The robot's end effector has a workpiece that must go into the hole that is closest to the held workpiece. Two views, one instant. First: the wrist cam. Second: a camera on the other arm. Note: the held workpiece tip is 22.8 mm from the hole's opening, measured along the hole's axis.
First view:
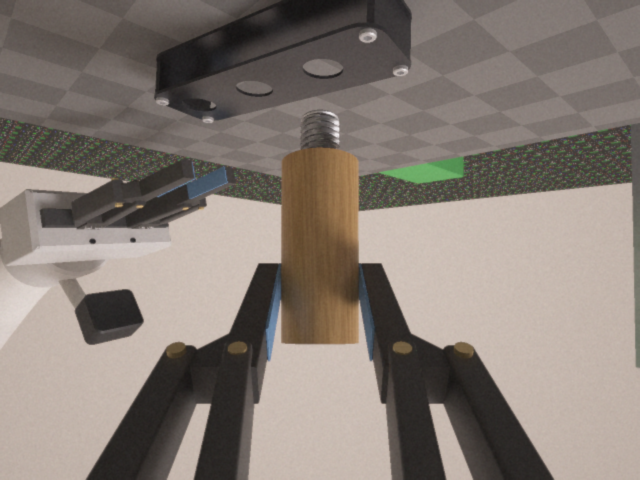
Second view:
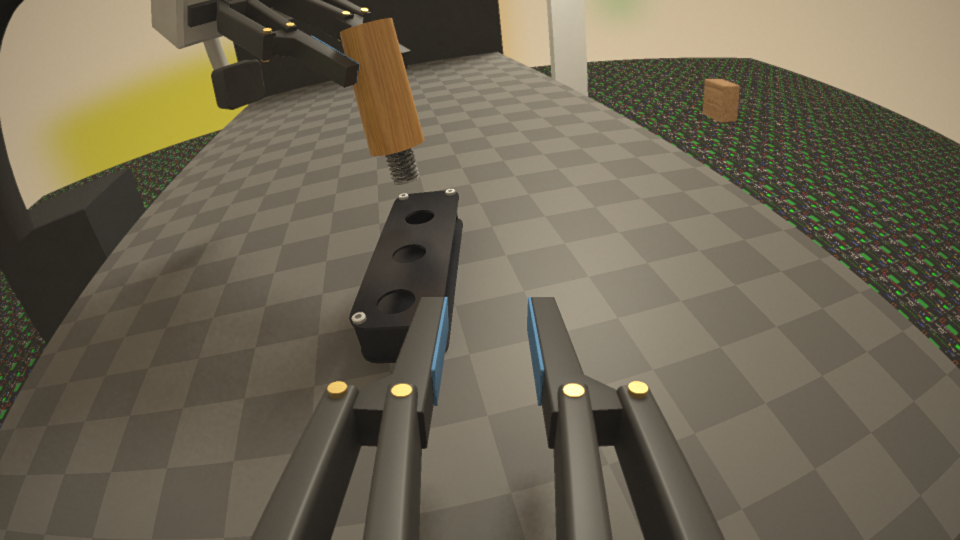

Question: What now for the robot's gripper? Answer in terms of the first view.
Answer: Tilt the workpiece's rear end 8 degrees further from the camera, pivoting on its tip. Move the workpiece 0.6 mm to the right and 4.4 mm further from the camera. Then guide it straight in.
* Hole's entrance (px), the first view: (322, 69)
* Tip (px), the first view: (319, 118)
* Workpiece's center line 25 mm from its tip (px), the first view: (319, 177)
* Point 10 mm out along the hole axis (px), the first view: (322, 92)
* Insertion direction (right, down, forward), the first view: [0.03, -1.00, 0.06]
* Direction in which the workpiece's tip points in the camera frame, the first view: [0.00, -0.98, 0.21]
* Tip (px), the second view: (406, 180)
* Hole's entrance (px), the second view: (419, 216)
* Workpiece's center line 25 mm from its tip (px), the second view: (394, 137)
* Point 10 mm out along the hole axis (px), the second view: (416, 201)
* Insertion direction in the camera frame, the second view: [0.10, 0.82, 0.57]
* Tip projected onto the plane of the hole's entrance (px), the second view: (413, 215)
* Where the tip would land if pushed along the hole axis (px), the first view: (321, 64)

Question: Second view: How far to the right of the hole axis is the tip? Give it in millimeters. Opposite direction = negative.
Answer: -3.5
